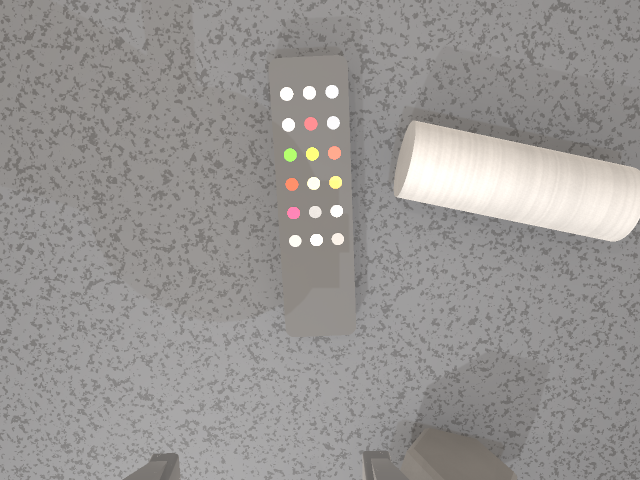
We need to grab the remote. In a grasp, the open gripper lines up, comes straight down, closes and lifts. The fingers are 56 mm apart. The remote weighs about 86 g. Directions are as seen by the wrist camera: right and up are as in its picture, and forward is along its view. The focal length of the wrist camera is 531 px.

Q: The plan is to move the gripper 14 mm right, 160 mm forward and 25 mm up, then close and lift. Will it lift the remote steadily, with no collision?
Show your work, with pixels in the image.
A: Open fingertips: (272, 321) and (364, 319)
Their height above the table: 4 mm
Way in: clear.
The fingers overlap it by 12 mm from their tips.
Width at the pads: 41 mm
Once gripped, the pads press on it head-on.
Weight: about 86 g
Center of mass: (315, 202), 74 mm horizontally from the middle of where it's gripped
The pads can hold that.
Answer: Yes
